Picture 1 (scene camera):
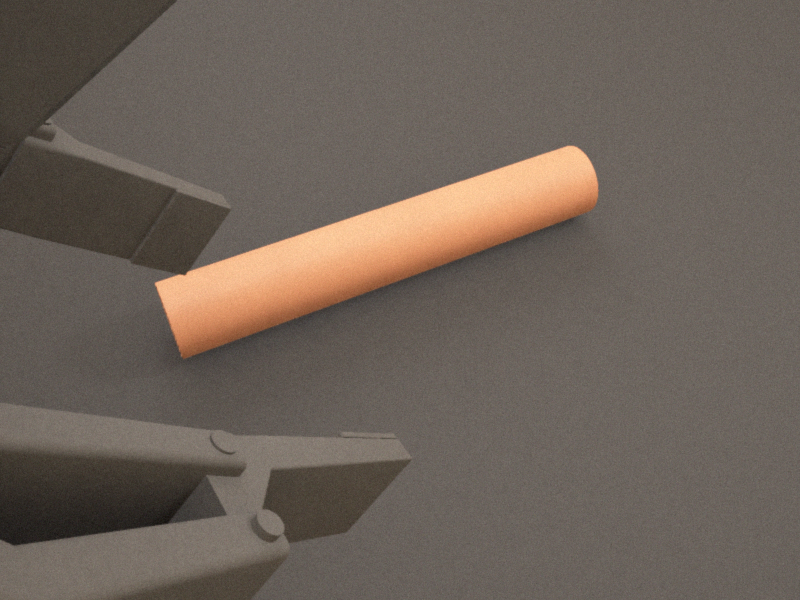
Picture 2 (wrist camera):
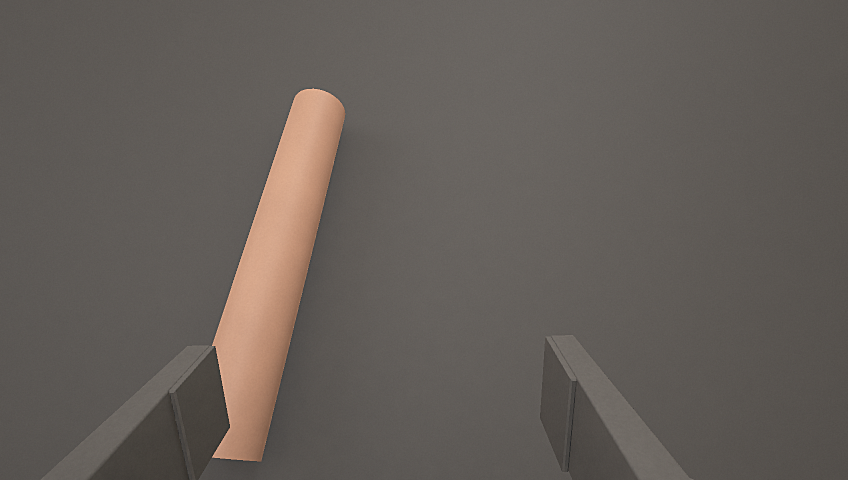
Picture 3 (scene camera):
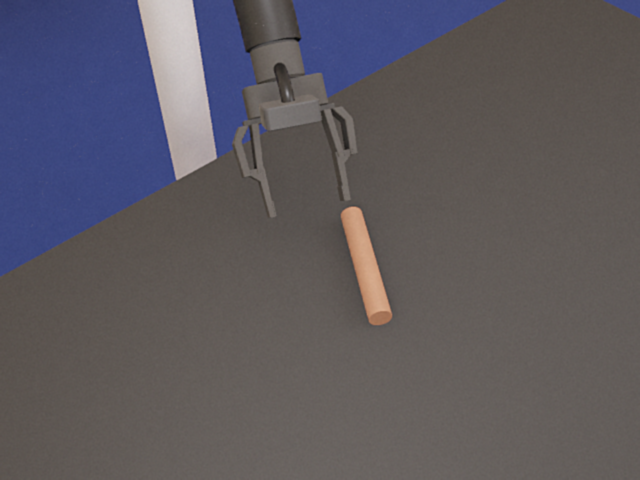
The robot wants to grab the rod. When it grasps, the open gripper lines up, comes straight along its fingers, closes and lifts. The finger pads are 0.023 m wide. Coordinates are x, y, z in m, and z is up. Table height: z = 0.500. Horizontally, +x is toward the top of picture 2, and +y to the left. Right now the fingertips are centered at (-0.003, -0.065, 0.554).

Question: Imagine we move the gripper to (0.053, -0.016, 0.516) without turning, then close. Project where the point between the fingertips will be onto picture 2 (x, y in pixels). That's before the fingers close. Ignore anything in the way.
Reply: (271, 250)

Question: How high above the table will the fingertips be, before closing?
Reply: 0.016 m

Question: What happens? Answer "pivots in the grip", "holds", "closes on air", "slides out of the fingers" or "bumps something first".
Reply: holds
